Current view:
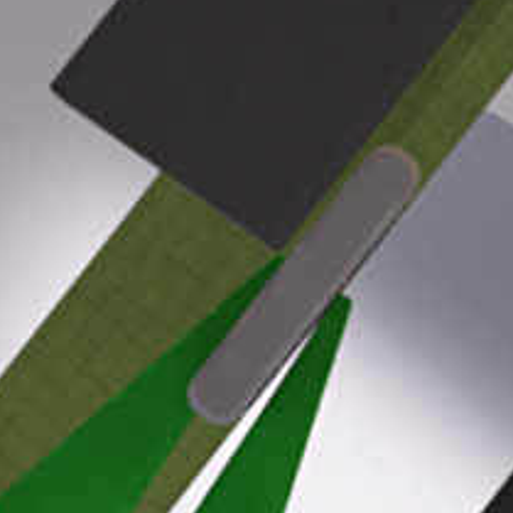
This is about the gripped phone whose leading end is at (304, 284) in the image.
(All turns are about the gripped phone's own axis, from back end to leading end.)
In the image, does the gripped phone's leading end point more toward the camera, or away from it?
Toward
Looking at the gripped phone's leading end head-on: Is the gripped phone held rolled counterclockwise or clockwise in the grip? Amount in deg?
Clockwise, 5°
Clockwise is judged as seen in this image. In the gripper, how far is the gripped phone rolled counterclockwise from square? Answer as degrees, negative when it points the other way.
-5
